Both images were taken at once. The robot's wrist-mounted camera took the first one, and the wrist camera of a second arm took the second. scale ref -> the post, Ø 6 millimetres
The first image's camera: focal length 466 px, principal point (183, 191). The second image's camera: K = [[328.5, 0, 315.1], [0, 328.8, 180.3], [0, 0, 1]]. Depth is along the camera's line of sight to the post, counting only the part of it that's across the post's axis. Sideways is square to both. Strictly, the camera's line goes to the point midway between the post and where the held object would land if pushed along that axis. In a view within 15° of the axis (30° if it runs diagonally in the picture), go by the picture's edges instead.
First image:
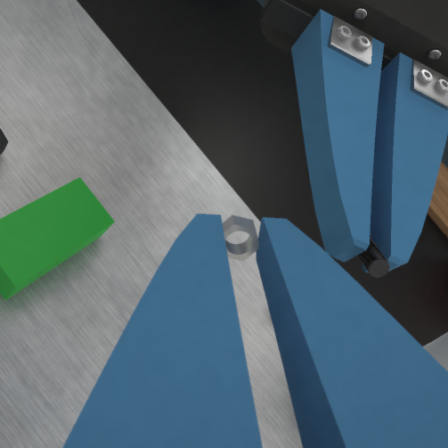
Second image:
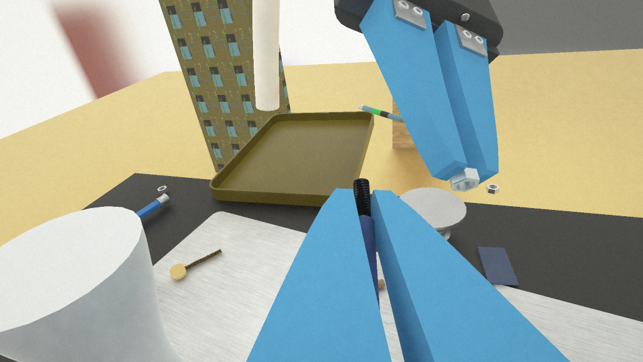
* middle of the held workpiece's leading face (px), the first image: (236, 232)
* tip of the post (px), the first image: (379, 268)
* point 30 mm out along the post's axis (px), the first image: (430, 344)
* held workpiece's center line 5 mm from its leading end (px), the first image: (238, 242)
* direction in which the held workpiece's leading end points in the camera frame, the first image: [0.00, -0.42, 0.91]
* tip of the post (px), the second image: (361, 181)
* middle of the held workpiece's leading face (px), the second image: (465, 185)
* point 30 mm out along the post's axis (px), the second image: (358, 117)
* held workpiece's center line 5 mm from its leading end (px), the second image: (462, 174)
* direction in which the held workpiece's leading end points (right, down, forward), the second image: [0.01, 0.86, -0.51]
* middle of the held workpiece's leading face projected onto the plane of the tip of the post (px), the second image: (467, 193)
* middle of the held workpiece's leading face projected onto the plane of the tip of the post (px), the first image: (235, 226)
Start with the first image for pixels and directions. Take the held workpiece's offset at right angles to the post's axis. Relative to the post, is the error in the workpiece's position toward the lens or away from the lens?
Toward the lens
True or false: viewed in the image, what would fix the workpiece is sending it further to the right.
True
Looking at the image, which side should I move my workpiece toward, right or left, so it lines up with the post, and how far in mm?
Right, 30.1 mm
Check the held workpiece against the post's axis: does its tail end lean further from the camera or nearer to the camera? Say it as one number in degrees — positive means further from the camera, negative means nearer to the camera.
2
